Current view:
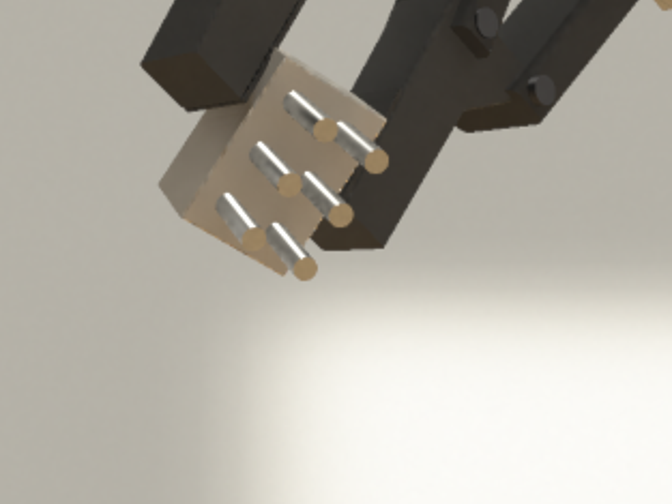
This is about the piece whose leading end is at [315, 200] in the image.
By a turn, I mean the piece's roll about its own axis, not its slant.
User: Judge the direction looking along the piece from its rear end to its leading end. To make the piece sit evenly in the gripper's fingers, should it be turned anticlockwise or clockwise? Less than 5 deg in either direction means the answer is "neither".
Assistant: Anticlockwise
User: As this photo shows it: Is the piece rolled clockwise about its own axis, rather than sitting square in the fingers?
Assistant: No
